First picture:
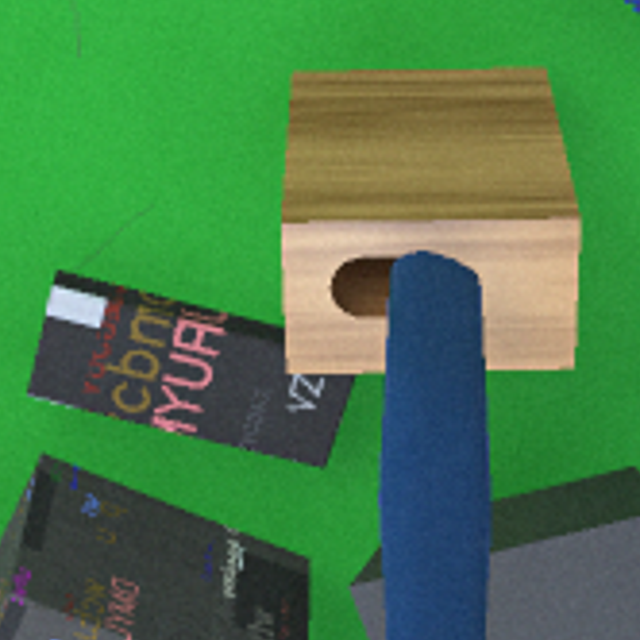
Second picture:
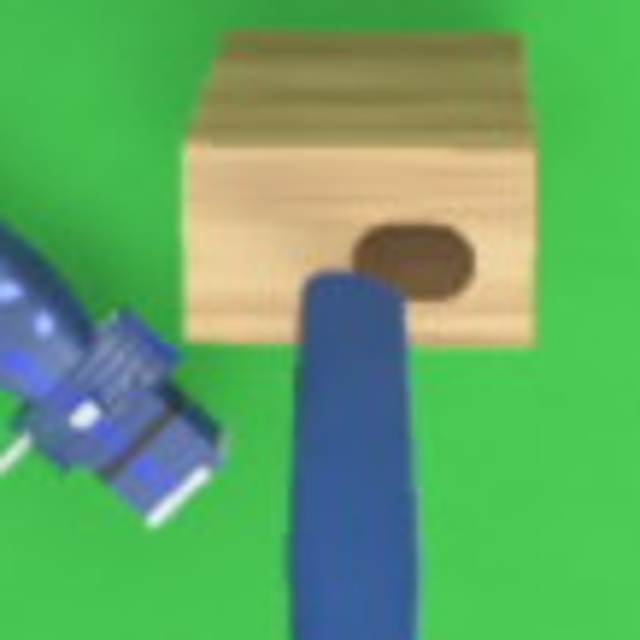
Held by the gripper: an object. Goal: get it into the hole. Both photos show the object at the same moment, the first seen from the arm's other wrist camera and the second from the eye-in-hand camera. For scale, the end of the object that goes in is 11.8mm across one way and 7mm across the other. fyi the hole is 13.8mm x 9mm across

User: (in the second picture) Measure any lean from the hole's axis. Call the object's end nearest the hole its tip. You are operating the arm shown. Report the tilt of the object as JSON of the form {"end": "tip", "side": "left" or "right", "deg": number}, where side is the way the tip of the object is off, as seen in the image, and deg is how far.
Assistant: {"end": "tip", "side": "left", "deg": 2}
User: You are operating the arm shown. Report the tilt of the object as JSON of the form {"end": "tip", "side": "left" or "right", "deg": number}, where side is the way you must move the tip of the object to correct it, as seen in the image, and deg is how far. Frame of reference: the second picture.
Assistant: {"end": "tip", "side": "right", "deg": 2}
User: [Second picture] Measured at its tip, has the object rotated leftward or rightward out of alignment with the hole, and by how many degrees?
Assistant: Leftward, 2°
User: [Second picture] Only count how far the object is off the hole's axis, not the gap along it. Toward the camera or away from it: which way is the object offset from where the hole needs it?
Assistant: Away
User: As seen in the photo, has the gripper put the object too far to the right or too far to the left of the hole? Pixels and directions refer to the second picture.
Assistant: It has put it too far to the left.
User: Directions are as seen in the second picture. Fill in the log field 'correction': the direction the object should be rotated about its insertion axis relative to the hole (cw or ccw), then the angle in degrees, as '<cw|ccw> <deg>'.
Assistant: ccw 19
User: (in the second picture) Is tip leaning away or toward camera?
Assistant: toward
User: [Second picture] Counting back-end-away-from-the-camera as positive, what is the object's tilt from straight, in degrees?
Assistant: 3 degrees
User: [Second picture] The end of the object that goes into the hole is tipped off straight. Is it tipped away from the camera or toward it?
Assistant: toward
